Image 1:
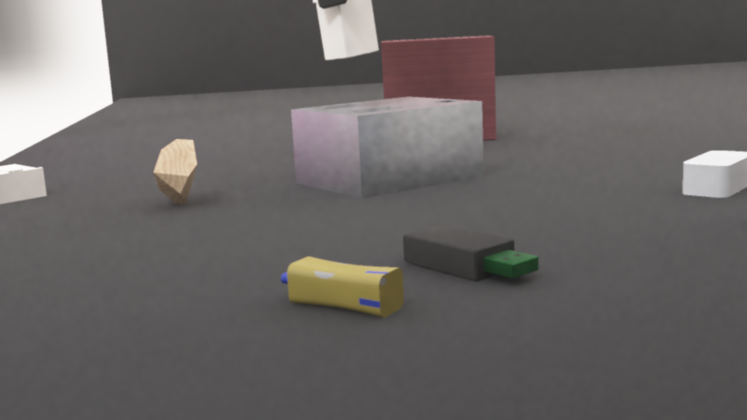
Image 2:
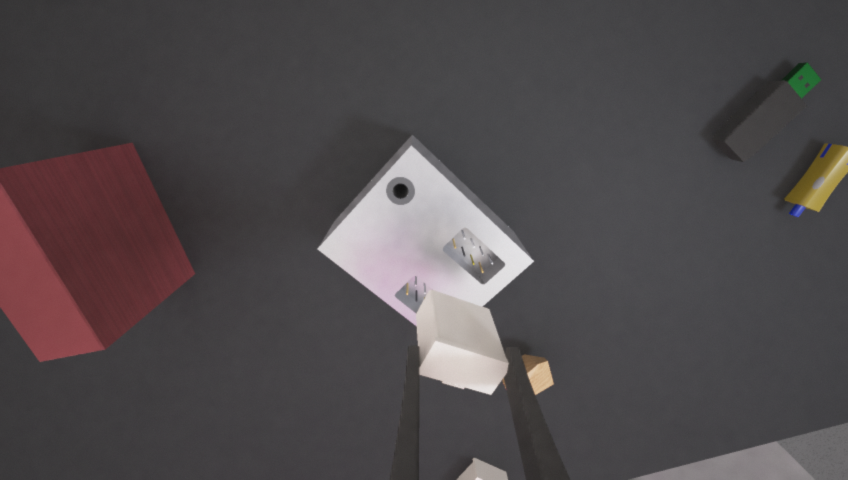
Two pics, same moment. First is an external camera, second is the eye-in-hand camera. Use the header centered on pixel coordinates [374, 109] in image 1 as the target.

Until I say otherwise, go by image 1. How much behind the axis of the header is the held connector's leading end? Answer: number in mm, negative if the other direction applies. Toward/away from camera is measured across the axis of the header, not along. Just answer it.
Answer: 14.2

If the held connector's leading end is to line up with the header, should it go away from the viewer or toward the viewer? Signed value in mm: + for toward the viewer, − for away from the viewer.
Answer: 14.2

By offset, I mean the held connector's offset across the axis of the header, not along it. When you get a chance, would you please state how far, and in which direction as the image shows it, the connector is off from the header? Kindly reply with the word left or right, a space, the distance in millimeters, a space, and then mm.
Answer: left 9.6 mm

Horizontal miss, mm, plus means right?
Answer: -9.6 mm

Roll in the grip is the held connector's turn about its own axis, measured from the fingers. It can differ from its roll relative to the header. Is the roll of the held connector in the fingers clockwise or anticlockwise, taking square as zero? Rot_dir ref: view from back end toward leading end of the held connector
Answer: Clockwise

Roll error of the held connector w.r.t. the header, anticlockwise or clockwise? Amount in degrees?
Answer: 19.1° anticlockwise

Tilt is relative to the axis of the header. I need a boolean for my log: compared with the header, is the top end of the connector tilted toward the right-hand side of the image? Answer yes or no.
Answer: no

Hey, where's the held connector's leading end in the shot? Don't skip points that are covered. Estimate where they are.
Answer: (352, 55)

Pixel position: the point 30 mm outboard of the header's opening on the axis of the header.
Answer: (371, 47)

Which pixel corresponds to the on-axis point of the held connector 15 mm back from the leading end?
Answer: (347, 24)

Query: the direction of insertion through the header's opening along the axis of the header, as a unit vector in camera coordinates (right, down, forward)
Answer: [0.05, 0.98, 0.21]

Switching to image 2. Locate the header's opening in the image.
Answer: (474, 257)

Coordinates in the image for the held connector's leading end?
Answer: (452, 312)

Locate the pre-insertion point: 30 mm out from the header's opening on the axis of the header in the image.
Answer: (485, 289)

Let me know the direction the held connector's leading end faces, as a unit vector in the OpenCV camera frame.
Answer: [-0.06, -0.46, 0.89]

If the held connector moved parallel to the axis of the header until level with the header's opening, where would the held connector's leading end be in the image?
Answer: (447, 281)

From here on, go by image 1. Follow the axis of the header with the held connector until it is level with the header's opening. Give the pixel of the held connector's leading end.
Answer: (355, 108)

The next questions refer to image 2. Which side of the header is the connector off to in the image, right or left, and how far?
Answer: Left, 14.5 mm
